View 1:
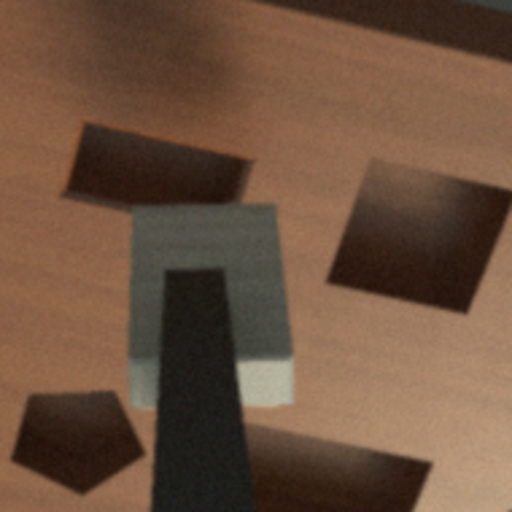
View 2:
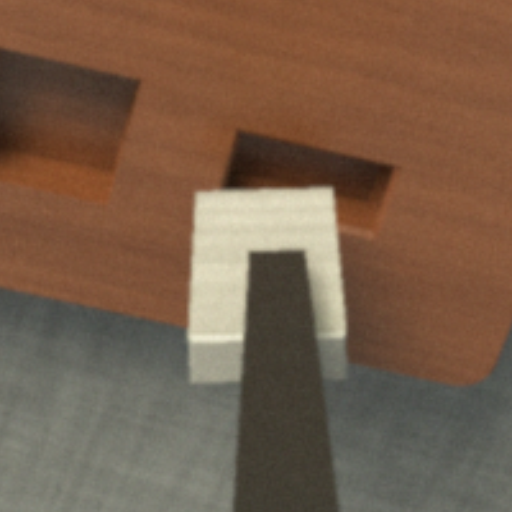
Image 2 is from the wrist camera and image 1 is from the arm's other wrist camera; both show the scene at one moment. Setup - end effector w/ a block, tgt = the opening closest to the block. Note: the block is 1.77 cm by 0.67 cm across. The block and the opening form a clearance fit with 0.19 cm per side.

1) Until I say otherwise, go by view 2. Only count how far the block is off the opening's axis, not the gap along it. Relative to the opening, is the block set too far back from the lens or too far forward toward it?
Too far forward toward the lens, 2 mm.
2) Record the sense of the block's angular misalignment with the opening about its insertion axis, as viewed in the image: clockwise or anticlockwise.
anticlockwise
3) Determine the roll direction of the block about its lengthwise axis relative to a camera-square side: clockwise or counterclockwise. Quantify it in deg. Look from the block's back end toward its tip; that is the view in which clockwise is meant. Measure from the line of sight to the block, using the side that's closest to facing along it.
1° counterclockwise
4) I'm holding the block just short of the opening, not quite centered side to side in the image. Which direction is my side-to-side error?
Leftward.
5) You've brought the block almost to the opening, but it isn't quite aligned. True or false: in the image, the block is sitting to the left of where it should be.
True
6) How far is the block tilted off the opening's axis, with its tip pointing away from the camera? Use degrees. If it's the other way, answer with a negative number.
0
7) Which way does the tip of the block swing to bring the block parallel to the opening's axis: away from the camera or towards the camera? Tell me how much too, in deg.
0°
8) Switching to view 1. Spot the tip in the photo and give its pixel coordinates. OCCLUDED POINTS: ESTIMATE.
[204, 225]
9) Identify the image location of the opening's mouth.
[156, 177]
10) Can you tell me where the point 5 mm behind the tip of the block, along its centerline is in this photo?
[205, 247]
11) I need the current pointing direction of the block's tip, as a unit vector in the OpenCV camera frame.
[0.00, -0.42, 0.91]
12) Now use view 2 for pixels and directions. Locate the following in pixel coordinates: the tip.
[264, 209]
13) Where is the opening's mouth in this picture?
[308, 185]
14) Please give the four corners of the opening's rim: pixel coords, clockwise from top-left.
[241, 135], [395, 170], [372, 234], [221, 200]
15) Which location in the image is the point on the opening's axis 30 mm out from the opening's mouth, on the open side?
[317, 317]
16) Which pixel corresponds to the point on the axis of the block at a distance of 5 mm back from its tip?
[265, 230]
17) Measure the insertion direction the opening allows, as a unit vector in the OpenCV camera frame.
[0.00, -0.42, 0.91]
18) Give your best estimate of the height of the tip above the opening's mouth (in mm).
9
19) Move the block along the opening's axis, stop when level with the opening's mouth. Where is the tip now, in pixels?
[264, 175]
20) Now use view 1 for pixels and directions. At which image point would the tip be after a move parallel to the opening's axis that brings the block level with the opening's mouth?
[202, 189]
